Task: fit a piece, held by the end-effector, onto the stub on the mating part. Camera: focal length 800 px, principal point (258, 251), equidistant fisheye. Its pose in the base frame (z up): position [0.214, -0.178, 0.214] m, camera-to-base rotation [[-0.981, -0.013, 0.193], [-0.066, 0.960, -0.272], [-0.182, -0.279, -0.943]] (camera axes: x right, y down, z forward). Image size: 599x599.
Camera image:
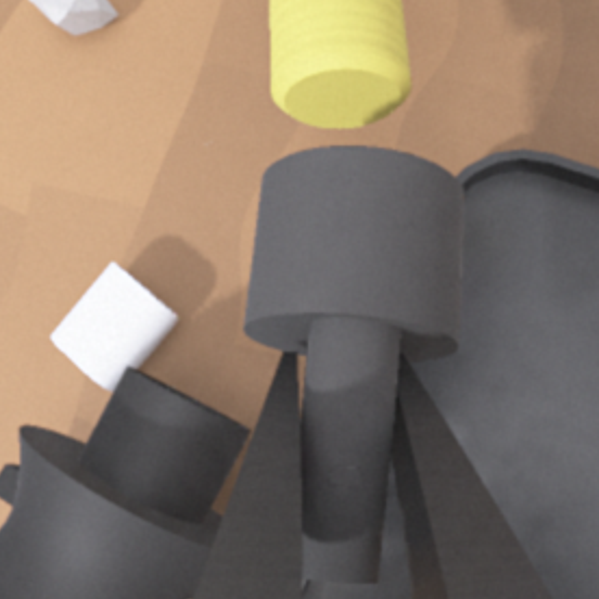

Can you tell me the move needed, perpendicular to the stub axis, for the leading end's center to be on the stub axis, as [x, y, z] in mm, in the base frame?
[2.6, 0.5, -4.1]
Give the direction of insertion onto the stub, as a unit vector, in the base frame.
[0.08, -0.99, -0.06]
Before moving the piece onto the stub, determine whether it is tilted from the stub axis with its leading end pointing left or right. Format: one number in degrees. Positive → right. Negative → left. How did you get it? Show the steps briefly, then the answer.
Leading end at (362, 190)
50 mm back along its center line: (333, 520)
If it were straight, that would be at (376, 521)
The difference has a component of 42.8 px left
At about 7.15 px/mm, that's 42.8 / 7.15 = 6.0 mm
Its rear end leans asin(6.0 / 50) = 7° that way, so its leading end points right
Final answer: 7
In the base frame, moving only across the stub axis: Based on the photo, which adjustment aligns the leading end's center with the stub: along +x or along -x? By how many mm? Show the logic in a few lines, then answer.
Move right ≈ -2.4 mm, along [-1.00, -0.08, -0.05]
Move to the far side ≈ 4.3 mm, along [0.04, 0.06, -1.00]
x: -2.4 × -1.0 + 4.3 × 0.04 = 2.6 mm
Final answer: 2.6 mm +x
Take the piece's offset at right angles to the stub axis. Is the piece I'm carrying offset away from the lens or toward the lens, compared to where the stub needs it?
It's offset toward the lens.
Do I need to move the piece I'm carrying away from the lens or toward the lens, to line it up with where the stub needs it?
I need to move it away from the lens.
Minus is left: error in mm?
2.4 mm
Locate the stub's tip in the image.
(342, 100)
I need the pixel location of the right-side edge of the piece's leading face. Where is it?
(463, 196)
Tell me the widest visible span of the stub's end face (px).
117
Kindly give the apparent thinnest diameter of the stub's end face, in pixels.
59
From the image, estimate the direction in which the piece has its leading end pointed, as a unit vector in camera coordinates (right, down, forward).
[0.11, -0.94, 0.31]
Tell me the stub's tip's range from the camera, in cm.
13.7 cm
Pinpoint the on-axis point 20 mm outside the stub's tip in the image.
(348, 208)
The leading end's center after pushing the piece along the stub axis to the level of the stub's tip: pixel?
(355, 86)
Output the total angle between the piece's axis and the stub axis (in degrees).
7
